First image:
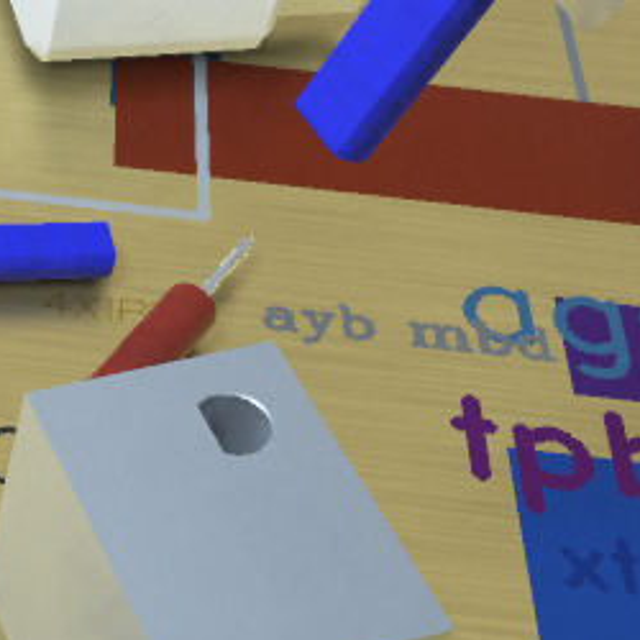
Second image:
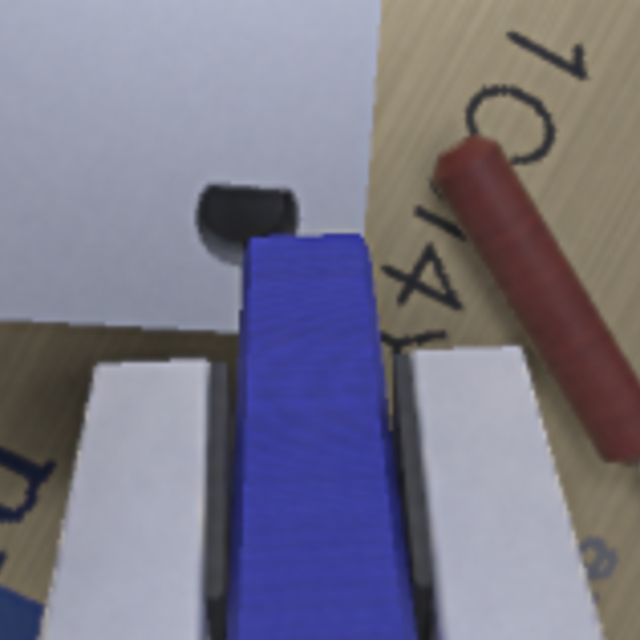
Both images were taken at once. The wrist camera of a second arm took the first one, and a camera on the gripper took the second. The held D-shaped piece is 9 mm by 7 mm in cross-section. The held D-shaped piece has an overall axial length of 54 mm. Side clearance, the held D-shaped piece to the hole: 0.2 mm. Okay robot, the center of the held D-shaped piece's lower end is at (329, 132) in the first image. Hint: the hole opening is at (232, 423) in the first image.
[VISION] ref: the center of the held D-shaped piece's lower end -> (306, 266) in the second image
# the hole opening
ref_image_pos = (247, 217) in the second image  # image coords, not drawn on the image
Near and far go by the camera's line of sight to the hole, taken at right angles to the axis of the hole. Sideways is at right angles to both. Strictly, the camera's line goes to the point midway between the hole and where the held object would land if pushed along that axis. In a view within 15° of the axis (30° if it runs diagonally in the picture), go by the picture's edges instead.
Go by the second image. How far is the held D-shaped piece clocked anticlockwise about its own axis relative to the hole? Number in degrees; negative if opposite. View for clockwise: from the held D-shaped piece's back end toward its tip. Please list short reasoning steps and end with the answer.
Across its tip, its midline runs from (242, 268) to (371, 263)
Matched to the hole, that would run from (242, 262) to (371, 270)
So it's rolled about 7° anticlockwise
Final answer: 7
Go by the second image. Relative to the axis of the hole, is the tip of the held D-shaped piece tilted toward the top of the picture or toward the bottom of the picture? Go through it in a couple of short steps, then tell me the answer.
Tip at (306, 266)
30 mm back along its center line: (317, 533)
If it were straight, that would be at (348, 336)
The difference has a component of 205.3 px toward the bottom of the picture
At about 19.22 px/mm, that's 205.3 / 19.22 = 10.7 mm
Its back end leans asin(10.7 / 30) = 21° that way, so its tip points toward the top of the picture
Final answer: Up
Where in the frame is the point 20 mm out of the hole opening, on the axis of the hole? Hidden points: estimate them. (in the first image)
(284, 298)
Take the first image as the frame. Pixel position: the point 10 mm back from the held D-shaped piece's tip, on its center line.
(399, 42)
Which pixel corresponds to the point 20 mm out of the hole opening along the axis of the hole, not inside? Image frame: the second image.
(255, 239)
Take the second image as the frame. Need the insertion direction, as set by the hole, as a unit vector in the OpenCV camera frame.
[-0.13, -0.10, 0.99]
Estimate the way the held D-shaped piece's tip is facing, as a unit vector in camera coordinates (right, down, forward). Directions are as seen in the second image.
[-0.07, -0.45, 0.89]
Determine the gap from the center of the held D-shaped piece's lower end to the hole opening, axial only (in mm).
38.9 mm
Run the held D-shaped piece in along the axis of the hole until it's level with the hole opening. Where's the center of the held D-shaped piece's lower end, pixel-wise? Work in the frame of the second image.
(278, 218)
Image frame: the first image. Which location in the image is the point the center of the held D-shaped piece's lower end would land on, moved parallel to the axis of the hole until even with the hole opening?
(221, 405)
